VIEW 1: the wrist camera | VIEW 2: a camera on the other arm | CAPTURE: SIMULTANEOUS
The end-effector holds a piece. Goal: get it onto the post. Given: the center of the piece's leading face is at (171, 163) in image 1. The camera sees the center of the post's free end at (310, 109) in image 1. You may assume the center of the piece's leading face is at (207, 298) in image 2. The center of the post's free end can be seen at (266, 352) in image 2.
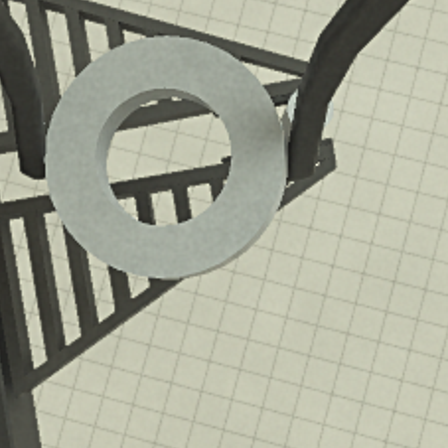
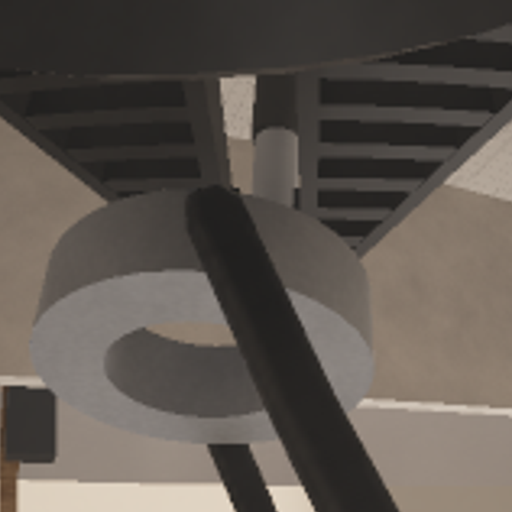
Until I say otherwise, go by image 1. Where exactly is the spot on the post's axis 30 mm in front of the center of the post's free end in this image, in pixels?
(333, 71)
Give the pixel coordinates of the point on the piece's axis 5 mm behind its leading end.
(166, 159)
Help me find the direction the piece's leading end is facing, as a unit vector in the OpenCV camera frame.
[0.19, 0.00, 0.98]
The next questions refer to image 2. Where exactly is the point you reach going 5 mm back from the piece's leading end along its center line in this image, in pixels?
(203, 341)
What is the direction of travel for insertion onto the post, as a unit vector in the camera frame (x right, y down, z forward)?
[0.02, -0.95, 0.33]
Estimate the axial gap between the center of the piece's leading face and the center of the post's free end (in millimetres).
3.1 mm
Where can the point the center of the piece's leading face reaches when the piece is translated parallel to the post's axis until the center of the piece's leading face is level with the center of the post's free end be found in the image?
(209, 271)
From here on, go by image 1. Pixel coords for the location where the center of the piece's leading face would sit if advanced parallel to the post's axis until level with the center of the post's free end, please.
(171, 166)
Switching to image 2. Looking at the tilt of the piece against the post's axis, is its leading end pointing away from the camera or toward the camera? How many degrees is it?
away, 7 degrees
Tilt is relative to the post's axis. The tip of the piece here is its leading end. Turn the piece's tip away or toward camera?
toward
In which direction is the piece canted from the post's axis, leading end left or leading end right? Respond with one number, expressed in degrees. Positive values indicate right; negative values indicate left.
0
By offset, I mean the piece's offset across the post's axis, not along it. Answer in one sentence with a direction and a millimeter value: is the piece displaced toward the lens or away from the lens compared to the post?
It is displaced 19.5 mm toward the lens.
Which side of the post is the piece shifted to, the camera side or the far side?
The camera side, 19.5 mm.
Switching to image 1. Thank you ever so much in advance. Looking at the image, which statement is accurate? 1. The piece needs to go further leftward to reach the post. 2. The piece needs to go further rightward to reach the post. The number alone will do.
2
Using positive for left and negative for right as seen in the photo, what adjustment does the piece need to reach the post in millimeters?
-19.2 mm
